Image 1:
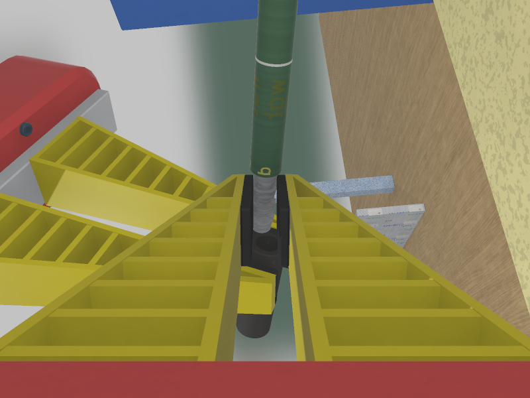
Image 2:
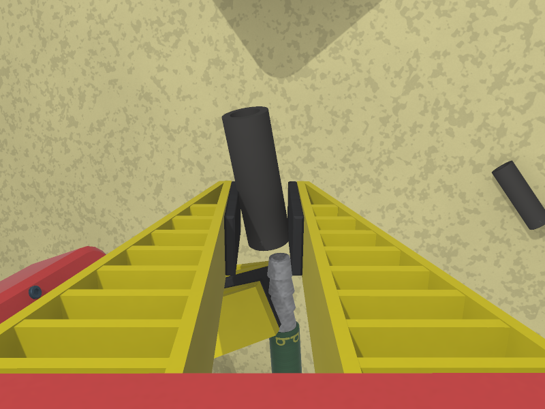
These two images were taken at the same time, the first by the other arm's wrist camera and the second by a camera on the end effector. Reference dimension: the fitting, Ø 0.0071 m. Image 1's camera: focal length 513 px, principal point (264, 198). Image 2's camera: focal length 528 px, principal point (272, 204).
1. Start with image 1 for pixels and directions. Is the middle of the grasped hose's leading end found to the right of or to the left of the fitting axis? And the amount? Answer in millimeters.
Right, 2.4 mm
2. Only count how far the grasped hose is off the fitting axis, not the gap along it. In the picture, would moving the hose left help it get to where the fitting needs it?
Yes
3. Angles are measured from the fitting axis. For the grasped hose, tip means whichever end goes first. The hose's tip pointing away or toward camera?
away
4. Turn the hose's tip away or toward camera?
toward
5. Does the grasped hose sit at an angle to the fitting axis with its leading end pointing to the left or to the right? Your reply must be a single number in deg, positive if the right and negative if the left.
+4.2
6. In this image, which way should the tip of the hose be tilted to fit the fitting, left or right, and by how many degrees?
Left, 4.2 degrees
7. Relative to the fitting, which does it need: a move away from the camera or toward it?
away
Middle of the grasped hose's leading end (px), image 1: (268, 243)
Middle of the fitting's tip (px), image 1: (261, 226)
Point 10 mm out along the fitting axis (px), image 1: (259, 250)
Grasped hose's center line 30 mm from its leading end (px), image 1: (255, 313)
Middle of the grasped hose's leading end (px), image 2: (269, 240)
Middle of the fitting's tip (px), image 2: (279, 257)
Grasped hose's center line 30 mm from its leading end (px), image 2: (249, 134)
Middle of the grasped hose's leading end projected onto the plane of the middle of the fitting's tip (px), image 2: (270, 252)
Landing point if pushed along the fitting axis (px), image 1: (268, 234)
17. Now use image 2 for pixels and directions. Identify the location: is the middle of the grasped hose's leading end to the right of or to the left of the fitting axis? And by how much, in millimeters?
Left, 2.3 mm
